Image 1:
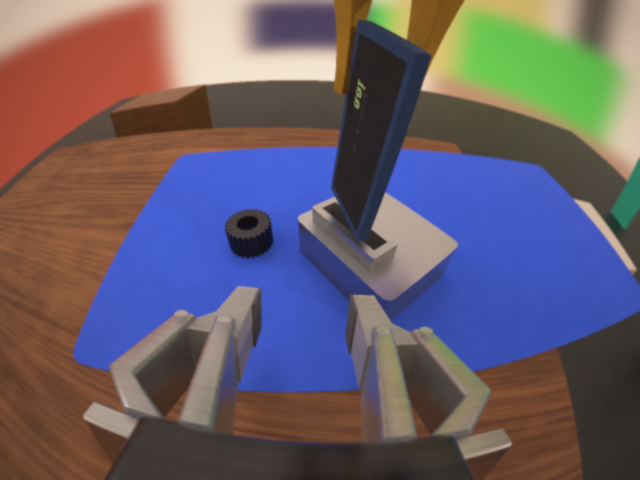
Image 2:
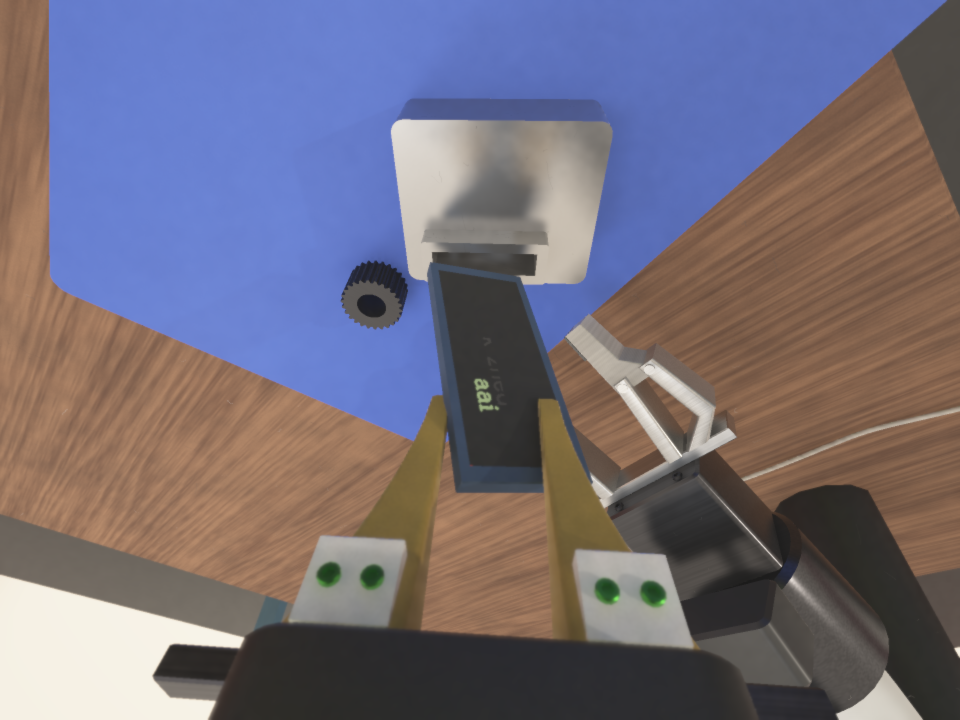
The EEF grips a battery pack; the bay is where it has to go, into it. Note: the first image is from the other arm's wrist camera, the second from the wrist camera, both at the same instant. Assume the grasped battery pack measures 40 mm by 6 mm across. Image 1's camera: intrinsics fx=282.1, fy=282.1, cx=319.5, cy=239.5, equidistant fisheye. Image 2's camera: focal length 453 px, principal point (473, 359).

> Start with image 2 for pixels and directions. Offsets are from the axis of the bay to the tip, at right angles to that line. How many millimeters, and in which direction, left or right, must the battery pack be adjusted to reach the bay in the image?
3.7 mm, right
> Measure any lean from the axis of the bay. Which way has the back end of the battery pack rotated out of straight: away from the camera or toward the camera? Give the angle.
Away from the camera, 3°
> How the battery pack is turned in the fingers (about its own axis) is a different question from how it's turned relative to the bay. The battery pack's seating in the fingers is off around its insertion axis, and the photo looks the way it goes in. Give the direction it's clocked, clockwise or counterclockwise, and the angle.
clockwise, 18°
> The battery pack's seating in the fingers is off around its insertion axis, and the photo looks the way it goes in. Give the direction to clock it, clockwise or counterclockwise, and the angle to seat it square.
counterclockwise, 18°
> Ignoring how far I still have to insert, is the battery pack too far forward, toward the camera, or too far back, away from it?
It's too far back.
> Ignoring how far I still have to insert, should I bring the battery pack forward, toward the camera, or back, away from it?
I should bring it forward.
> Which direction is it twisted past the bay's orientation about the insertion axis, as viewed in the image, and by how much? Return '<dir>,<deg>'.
clockwise,18
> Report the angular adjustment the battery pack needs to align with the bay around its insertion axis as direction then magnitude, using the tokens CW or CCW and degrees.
CCW 18
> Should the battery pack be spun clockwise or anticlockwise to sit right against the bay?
anticlockwise
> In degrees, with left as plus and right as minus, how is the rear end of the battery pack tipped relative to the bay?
-12°
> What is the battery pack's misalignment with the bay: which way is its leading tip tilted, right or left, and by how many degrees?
Left, 12 degrees
